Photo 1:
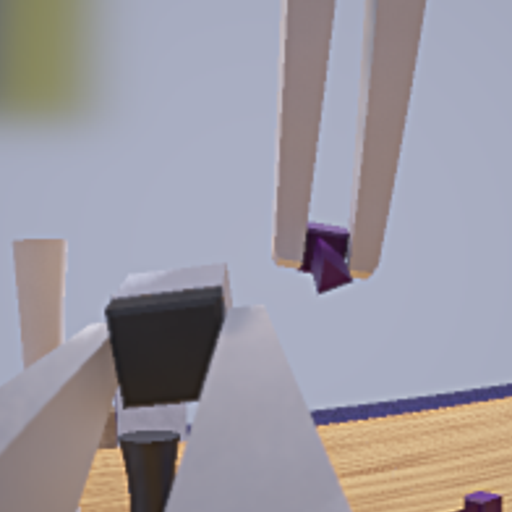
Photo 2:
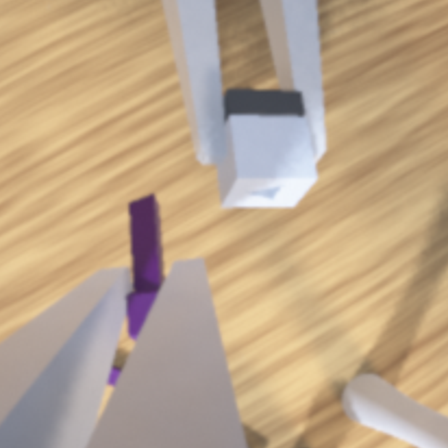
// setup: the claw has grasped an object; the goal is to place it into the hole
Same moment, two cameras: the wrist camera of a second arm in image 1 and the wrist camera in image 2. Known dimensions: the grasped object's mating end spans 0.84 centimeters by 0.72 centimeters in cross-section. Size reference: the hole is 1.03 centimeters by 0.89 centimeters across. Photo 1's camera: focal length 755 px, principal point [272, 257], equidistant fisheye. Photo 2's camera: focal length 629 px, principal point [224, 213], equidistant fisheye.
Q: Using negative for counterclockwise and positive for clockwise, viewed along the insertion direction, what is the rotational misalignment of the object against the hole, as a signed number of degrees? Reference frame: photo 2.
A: -16°
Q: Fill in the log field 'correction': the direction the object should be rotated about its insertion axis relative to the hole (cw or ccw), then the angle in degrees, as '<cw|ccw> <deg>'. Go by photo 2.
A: cw 16
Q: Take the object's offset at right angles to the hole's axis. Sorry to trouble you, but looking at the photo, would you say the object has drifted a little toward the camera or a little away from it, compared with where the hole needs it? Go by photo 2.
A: toward
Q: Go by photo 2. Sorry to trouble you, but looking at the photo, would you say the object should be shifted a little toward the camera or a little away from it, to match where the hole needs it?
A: away
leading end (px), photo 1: [332, 278]
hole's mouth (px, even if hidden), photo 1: [184, 312]
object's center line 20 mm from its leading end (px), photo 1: [325, 257]
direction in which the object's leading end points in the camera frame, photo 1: [0.01, 0.22, -0.97]
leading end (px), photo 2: [147, 200]
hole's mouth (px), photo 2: [267, 193]
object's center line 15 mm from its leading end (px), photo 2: [151, 258]
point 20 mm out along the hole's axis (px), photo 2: [277, 265]
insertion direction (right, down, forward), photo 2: [-0.10, -0.93, 0.34]
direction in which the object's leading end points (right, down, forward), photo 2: [-0.10, -0.93, 0.34]
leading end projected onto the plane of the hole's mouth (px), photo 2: [146, 190]
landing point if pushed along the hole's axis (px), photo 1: [333, 281]
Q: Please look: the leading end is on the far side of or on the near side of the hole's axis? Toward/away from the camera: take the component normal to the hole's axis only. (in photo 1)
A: near side
